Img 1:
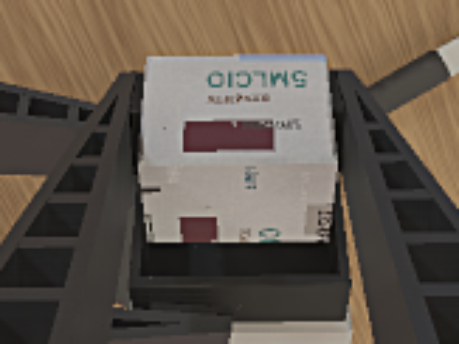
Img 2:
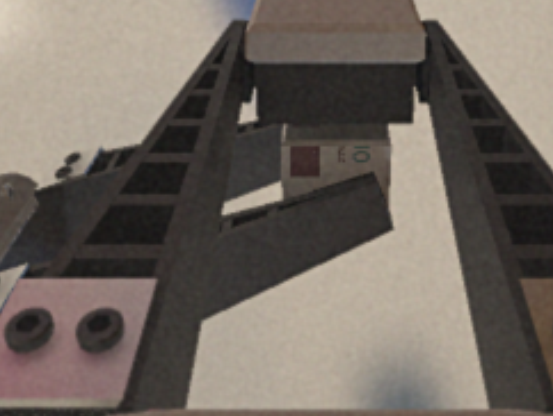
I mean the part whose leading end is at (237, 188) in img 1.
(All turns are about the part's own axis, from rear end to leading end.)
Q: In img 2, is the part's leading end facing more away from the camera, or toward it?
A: Toward
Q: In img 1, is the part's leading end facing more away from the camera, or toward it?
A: Away
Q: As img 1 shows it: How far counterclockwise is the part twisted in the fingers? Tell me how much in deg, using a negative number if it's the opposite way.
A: 0
